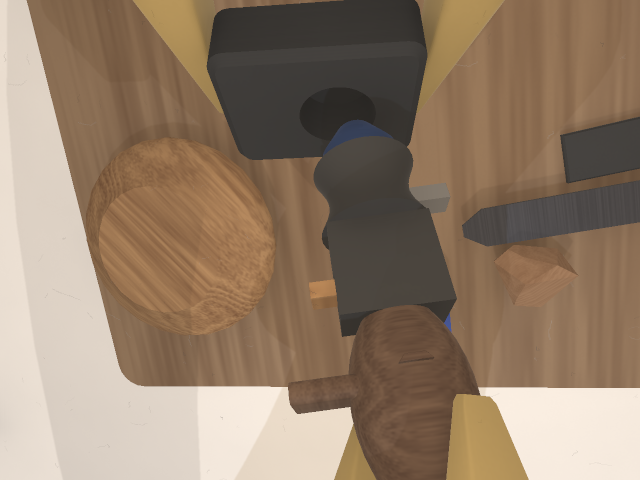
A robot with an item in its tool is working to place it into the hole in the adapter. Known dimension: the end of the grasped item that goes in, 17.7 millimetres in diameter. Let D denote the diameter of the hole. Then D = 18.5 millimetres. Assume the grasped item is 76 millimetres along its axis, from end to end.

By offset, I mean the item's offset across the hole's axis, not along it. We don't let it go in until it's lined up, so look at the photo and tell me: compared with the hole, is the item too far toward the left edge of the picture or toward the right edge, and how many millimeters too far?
Toward the right edge, 4 mm
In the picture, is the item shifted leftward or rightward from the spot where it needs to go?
It's shifted rightward.
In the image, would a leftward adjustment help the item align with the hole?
Yes
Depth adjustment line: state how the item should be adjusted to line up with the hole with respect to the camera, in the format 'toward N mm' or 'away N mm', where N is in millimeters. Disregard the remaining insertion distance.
toward 3 mm
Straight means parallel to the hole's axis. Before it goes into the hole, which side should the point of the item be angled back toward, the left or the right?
It should be angled back toward the right.
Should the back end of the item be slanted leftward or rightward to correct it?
It should be slanted leftward.
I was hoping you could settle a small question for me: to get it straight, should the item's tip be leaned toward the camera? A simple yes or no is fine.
Yes
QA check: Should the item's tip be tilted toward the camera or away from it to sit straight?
The tip should be tilted 5.0° toward the camera.
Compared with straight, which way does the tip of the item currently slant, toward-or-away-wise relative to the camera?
Away from the camera
